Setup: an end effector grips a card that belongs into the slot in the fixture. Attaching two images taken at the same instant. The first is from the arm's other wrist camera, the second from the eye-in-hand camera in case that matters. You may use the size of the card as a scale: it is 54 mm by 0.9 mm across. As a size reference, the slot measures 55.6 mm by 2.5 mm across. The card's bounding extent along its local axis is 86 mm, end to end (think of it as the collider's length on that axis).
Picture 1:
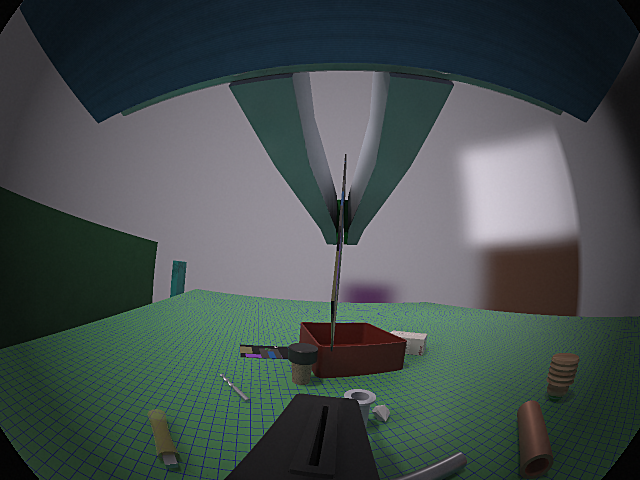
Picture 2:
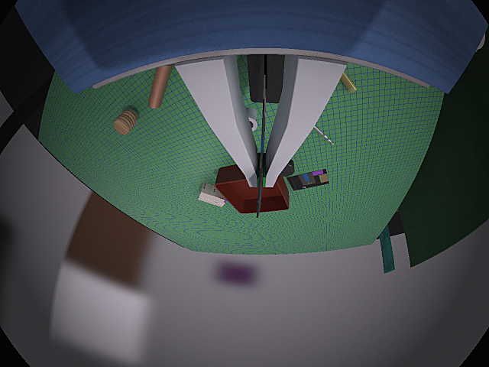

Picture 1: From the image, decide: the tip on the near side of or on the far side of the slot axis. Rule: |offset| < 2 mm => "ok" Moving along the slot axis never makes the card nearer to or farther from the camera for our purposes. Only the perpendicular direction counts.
far side
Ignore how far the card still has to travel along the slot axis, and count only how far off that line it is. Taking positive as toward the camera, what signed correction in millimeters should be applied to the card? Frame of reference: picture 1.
+5.5 mm
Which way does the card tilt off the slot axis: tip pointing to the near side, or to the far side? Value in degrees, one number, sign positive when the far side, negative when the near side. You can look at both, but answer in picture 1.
-20
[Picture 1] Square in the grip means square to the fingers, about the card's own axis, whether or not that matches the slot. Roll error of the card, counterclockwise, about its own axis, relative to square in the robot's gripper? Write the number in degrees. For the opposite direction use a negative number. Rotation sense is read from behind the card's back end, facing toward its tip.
1
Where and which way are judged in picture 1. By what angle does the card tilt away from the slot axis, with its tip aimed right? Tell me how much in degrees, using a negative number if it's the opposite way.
0
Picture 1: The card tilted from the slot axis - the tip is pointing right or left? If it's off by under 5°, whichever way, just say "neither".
neither
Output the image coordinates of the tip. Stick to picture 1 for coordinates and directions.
(331,333)
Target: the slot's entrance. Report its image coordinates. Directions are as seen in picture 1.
(321,426)
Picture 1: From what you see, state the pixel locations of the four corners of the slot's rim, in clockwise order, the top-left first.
(323,404), (328,405), (318,465), (308,463)
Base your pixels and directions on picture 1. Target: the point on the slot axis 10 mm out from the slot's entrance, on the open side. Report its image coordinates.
(324,402)
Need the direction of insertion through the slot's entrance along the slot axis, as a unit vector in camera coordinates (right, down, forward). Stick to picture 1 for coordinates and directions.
[-0.10, 0.91, -0.41]
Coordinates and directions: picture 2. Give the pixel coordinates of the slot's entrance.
(265,65)
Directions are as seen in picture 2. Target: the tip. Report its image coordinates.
(265,95)
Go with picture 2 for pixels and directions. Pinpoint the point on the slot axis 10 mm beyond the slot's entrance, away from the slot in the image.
(265,71)
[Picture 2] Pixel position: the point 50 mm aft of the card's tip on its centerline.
(262,159)
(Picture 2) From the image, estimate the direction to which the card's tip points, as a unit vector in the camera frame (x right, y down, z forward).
[0.07, -1.00, 0.06]
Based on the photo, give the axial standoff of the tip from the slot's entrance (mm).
36.0 mm
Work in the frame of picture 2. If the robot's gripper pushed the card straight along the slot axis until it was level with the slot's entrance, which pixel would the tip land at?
(266,70)
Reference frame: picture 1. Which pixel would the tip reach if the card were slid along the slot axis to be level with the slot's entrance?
(321,421)
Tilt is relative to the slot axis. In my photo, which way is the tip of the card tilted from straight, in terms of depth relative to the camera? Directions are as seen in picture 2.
Toward the camera
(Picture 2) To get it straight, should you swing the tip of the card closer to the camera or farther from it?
farther
